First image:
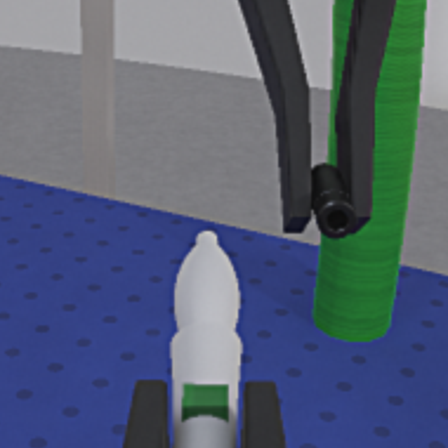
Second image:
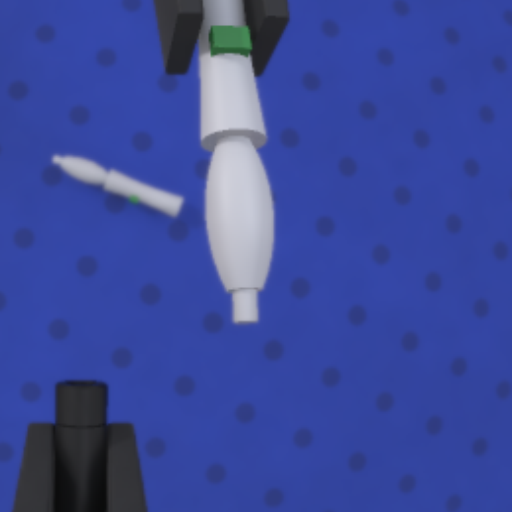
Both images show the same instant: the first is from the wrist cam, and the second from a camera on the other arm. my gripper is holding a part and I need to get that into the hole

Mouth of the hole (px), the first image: (337, 221)
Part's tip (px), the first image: (207, 239)
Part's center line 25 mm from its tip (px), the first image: (206, 323)
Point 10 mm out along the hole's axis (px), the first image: (343, 241)
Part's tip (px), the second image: (245, 322)
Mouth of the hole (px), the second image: (81, 382)
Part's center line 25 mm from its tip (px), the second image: (236, 175)
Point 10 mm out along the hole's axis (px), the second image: (81, 320)
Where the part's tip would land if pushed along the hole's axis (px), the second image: (244, 382)
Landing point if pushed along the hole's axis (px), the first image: (207, 219)
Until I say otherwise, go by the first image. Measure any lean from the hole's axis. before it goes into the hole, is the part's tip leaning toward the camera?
yes
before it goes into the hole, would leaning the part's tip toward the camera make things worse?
yes
